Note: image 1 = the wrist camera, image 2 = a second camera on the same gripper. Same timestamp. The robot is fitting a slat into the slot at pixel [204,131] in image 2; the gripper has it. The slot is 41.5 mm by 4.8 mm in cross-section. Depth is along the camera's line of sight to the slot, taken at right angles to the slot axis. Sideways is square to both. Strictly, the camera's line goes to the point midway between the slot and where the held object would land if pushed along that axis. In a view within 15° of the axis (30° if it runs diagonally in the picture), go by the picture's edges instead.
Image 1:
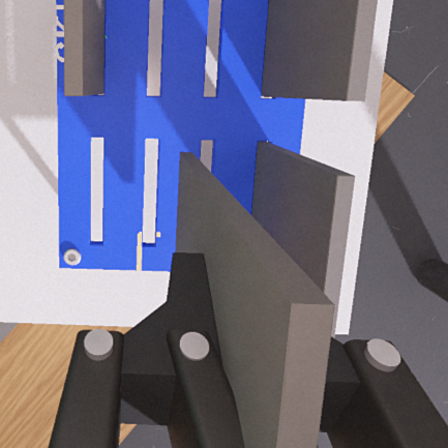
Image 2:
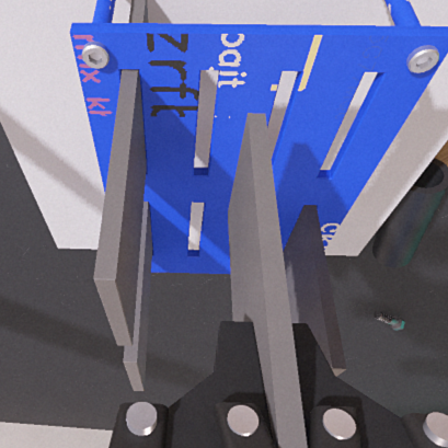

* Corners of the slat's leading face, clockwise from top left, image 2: (247, 112), (265, 112), (240, 212), (227, 212)
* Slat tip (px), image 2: (243, 170)
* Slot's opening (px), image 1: (205, 195)
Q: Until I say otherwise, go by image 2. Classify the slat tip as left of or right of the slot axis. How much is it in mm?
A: 10.2 mm right
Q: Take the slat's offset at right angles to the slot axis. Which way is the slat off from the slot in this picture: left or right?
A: right
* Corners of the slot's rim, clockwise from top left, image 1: (201, 140), (214, 140), (208, 247), (195, 247)
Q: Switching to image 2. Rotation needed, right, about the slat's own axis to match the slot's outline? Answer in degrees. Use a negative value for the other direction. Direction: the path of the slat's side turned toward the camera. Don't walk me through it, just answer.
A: 0
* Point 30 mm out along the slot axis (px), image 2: (206, 216)
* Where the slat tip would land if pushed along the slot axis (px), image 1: (177, 199)
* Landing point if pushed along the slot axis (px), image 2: (240, 127)
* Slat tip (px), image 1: (182, 211)
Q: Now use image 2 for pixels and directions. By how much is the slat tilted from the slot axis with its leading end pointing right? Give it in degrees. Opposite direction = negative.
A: 0
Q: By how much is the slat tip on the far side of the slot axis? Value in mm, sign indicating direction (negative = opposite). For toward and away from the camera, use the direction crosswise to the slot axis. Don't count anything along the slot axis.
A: -0.3
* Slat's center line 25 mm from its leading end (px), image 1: (193, 238)
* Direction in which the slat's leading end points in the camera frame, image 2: [0.04, -0.85, 0.53]
